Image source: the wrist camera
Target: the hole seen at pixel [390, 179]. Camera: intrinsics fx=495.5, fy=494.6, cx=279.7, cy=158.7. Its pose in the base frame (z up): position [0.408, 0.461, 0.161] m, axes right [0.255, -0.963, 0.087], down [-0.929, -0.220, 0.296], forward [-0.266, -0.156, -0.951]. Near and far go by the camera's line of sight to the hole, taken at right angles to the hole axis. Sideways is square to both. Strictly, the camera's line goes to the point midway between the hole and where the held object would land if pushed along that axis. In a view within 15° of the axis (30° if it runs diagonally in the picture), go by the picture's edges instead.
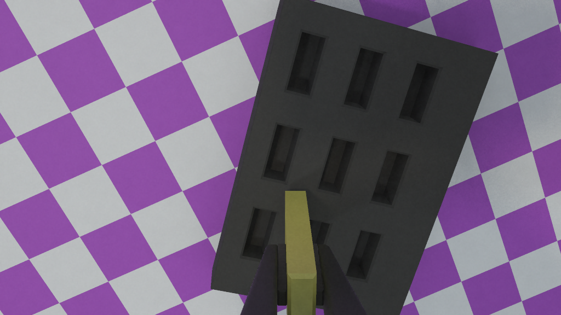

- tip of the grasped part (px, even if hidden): (295, 214)
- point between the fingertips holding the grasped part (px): (297, 250)
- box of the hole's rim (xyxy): [371, 151, 409, 205]
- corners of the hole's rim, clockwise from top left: (388, 151), (409, 156), (392, 205), (371, 201)
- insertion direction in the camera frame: [-0.09, -0.30, 0.95]
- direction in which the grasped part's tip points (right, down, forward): [0.00, -0.30, 0.95]
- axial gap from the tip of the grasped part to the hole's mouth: 2.9 mm
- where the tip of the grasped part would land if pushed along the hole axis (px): (294, 210)
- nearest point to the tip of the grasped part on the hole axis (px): (393, 182)
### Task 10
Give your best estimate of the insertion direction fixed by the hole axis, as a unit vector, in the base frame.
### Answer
[0.00, 0.00, -1.00]
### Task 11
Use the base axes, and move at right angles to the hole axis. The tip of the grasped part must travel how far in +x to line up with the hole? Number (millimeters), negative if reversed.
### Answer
17.4
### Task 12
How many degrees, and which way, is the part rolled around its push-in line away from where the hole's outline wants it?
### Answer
14.9° counterclockwise.
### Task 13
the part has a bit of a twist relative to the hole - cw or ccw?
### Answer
ccw
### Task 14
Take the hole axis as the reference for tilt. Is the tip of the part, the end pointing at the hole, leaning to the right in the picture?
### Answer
Yes
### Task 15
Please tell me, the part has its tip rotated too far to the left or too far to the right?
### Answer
Too far to the right.
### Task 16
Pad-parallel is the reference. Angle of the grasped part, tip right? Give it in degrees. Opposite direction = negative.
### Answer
0.0
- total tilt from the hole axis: 5.0 degrees
